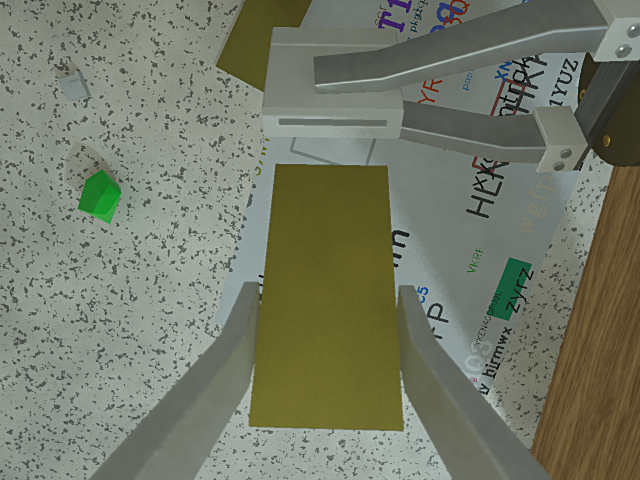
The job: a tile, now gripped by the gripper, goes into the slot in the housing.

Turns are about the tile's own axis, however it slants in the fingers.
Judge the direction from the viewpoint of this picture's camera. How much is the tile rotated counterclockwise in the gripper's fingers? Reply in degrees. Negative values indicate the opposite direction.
0
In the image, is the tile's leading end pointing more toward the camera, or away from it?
Away
